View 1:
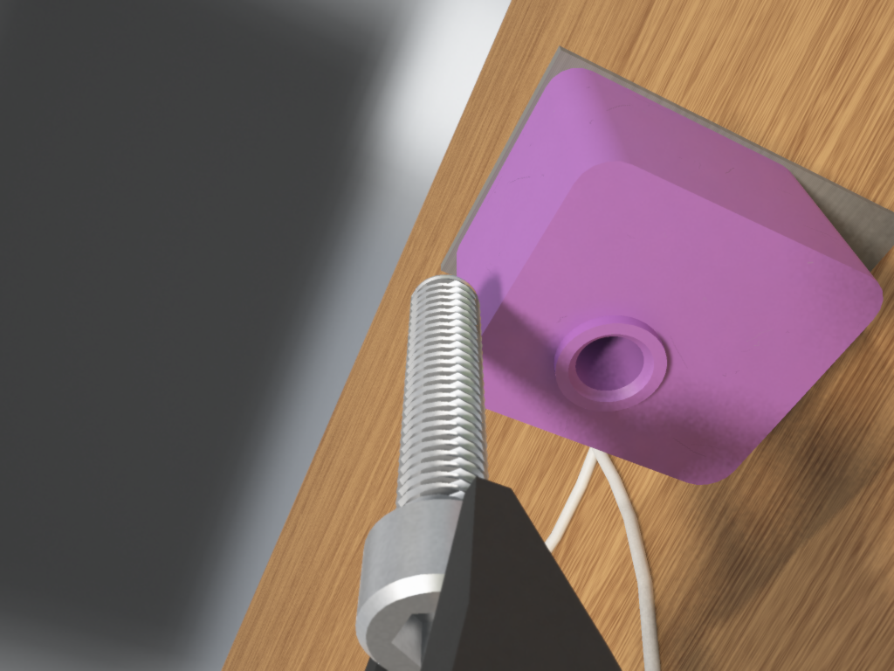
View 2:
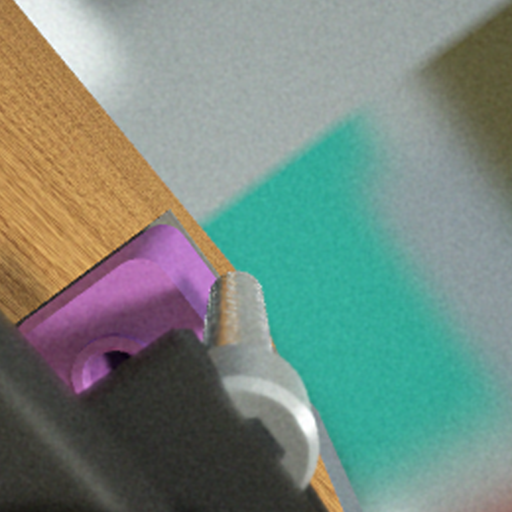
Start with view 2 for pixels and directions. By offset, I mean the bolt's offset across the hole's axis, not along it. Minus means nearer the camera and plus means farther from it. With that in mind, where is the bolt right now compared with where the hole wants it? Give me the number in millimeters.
-34.9 mm
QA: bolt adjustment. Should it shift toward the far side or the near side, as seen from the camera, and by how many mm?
Far side, 34.9 mm
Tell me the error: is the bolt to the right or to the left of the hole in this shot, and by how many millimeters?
To the right, 27.5 millimeters
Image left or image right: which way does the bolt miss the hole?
Image right
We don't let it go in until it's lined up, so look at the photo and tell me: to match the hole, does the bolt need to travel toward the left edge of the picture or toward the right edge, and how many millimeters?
Toward the left edge, 27.5 mm
